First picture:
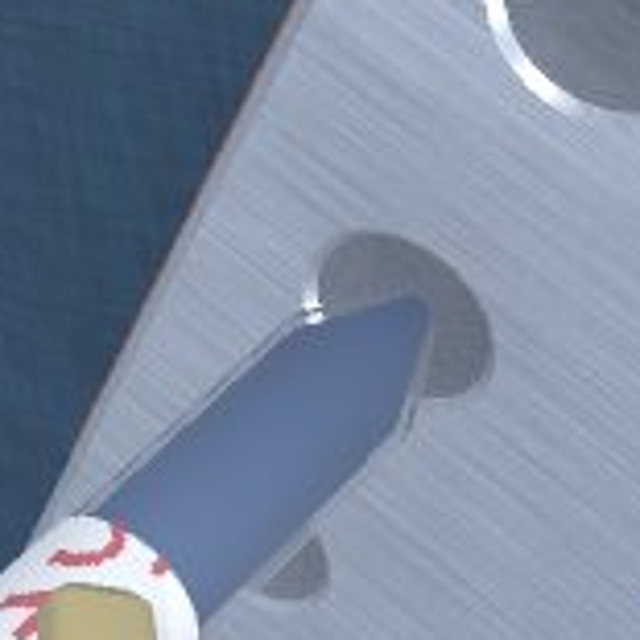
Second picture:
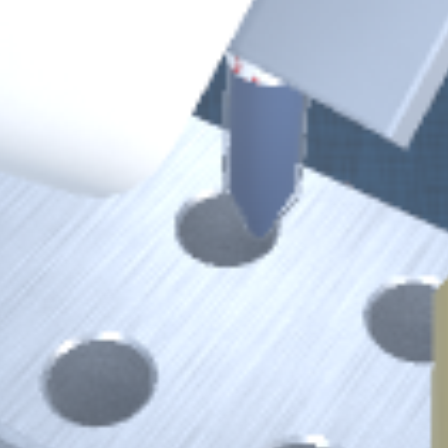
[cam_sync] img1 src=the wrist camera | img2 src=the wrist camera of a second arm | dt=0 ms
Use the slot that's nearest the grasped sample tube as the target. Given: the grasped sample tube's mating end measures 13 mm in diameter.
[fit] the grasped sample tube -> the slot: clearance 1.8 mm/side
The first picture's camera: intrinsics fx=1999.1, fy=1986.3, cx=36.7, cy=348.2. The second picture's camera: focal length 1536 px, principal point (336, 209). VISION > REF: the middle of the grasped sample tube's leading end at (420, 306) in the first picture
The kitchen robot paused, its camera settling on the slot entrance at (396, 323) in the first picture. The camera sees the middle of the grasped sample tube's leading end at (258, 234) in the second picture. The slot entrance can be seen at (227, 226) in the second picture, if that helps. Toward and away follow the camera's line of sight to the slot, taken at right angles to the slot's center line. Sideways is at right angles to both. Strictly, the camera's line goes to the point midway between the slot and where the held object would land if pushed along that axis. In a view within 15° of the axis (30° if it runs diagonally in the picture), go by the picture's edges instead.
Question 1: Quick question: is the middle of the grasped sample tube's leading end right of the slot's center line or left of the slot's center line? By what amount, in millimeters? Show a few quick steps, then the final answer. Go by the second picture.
Tip at (258, 234), slot at (227, 226)
Gap along the axis ≈ 3.5 mm
Pushed straight in, it lands at (258, 247)
Its miss has a component of 31.3 px right
Scale that way ≈ 5.84 px/mm
Offset = 31.3 / 5.84 = 5.4 mm
Answer: 5.4 mm right
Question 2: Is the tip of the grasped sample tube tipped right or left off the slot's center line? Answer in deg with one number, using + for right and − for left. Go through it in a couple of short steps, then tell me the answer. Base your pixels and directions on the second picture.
Tip at (258, 234)
30 mm back along its center line: (266, 102)
If it were straight, that would be at (260, 105)
The difference has a component of 6.2 px right
At about 6.47 px/mm, that's 6.2 / 6.47 = 1.0 mm
Its tail end leans asin(1.0 / 30) = 2° that way, so its tip points left
Answer: -2
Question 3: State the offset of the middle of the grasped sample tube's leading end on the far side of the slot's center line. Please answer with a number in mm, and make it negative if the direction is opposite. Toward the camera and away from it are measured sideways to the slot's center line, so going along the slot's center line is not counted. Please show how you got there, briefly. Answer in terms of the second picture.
The second picture: tip at (258, 234), slot at (227, 226)
The first picture: tip at (420, 306), slot at (396, 323)
Let g be the gap along the axis, d the offset away from the second picture's camera, and s the offset to the right in the second picture
s ≈ 5.4 mm
In the second picture it looks -1.4 mm out along the axis: 0.66 g + 0.75 d - 0.01 s = -1.4
In the first picture it looks 0.5 mm across the axis (right is positive): -0.78 d - 0.62 s = 0.5
Solving: g = 3.6 mm, d = -4.9 mm
Answer: -4.9
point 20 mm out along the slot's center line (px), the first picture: (267, 460)
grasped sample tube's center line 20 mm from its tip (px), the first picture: (281, 440)
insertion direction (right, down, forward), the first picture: [0.61, -0.54, 0.58]
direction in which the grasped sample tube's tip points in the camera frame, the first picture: [0.63, -0.51, 0.58]
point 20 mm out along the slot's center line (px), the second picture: (226, 144)
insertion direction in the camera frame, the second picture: [-0.05, 0.67, 0.74]
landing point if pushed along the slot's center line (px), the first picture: (442, 283)
